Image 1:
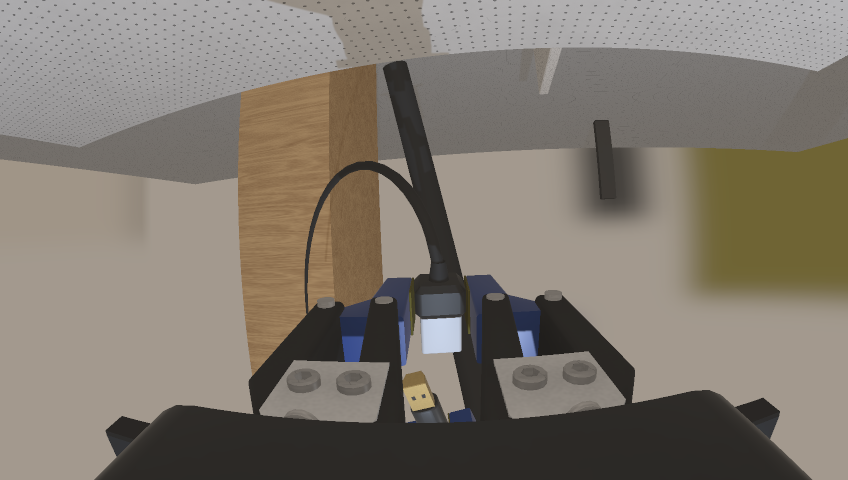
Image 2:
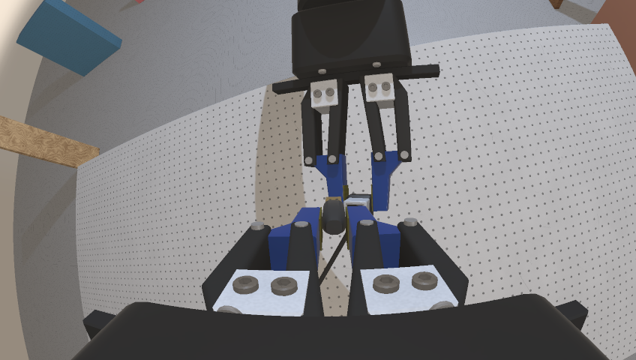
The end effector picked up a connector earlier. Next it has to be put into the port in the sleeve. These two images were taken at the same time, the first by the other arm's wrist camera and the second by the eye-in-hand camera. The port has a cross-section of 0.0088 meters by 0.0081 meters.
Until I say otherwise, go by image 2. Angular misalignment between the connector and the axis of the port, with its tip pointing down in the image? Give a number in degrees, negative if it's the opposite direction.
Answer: -6
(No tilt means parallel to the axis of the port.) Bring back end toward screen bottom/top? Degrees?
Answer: Toward screen top, 6°
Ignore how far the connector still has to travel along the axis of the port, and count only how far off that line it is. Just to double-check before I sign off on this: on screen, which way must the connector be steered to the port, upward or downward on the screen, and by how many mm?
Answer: Downward, 6 mm
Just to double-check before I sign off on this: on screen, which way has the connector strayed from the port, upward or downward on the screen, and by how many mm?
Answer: Upward, 6 mm
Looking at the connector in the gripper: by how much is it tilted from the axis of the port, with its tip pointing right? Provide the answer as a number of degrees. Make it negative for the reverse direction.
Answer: -15
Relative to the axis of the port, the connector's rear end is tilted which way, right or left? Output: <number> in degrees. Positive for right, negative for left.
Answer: 15
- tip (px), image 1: (413, 378)
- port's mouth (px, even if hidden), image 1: (440, 344)
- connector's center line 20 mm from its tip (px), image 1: (429, 416)
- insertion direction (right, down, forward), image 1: [-0.04, -0.97, -0.25]
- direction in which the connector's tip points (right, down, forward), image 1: [-0.29, -0.89, -0.35]
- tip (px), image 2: (333, 203)
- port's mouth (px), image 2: (354, 211)
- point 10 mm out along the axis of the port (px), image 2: (351, 215)
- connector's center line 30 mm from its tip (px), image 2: (333, 221)
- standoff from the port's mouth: 10 mm
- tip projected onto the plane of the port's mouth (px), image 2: (337, 200)
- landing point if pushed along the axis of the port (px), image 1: (412, 354)
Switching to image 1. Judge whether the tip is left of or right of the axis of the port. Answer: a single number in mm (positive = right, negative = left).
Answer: -10
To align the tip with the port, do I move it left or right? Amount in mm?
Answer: right, 10 mm
